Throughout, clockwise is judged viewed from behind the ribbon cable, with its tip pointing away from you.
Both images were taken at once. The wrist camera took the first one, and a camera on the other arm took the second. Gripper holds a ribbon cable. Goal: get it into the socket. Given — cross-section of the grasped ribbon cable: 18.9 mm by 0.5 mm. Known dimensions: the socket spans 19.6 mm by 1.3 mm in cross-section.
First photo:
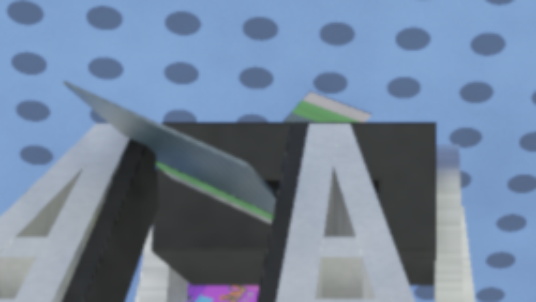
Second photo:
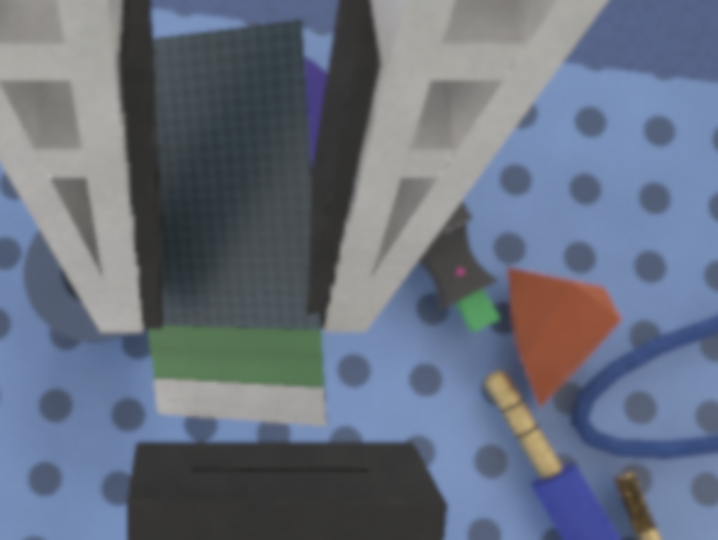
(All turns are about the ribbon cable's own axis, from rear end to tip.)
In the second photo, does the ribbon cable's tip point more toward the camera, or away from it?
away
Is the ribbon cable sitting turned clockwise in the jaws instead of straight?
yes
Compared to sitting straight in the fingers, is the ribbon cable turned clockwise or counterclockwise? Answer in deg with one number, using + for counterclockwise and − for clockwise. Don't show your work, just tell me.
-24
